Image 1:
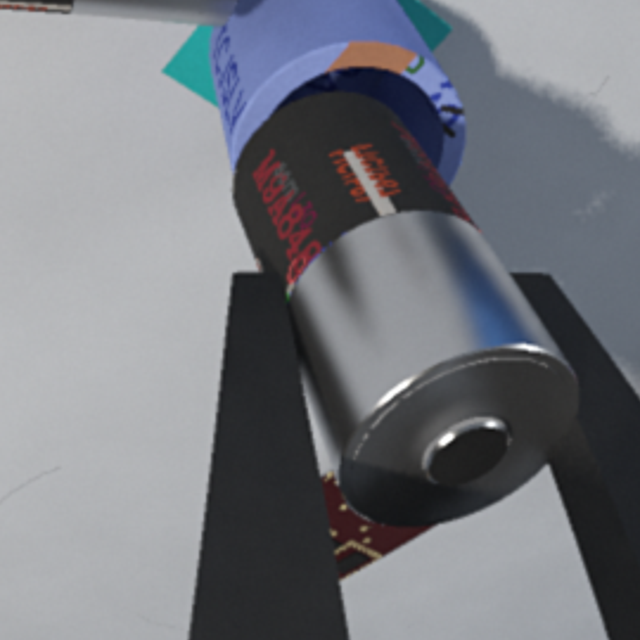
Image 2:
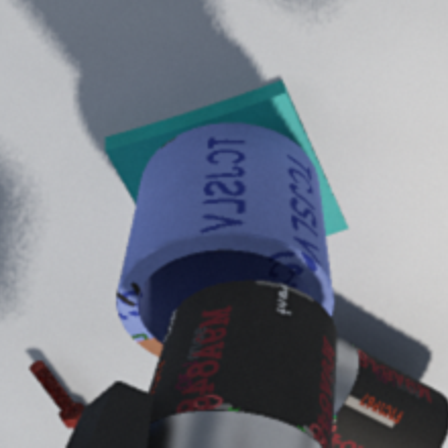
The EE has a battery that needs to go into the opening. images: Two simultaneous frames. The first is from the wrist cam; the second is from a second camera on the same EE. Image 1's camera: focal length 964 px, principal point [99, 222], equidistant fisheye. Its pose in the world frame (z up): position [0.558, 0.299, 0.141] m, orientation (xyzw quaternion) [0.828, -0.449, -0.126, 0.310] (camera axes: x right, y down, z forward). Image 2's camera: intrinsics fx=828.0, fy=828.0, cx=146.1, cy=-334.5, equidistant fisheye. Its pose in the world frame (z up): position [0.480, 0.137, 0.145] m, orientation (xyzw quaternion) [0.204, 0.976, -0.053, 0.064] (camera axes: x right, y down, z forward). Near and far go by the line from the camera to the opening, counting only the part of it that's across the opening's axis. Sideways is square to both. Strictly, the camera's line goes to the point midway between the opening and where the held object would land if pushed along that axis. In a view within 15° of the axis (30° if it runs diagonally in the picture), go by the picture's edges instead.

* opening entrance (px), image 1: [351, 152]
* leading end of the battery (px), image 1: [323, 175]
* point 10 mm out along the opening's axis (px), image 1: [367, 193]
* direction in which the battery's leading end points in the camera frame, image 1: [-0.10, -0.57, 0.82]
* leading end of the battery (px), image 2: [252, 336]
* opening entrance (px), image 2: [224, 309]
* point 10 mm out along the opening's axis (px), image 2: [221, 352]
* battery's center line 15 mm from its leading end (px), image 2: [240, 402]
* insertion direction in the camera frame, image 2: [0.11, 0.00, 0.99]
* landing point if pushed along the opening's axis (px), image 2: [252, 317]
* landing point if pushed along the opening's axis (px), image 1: [317, 157]
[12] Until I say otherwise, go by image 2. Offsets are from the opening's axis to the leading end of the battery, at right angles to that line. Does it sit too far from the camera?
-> Yes.
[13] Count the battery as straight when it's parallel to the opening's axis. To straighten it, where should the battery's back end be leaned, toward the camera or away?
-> It should be leaned away from the camera.
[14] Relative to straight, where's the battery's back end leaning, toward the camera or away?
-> It's leaning toward the camera.
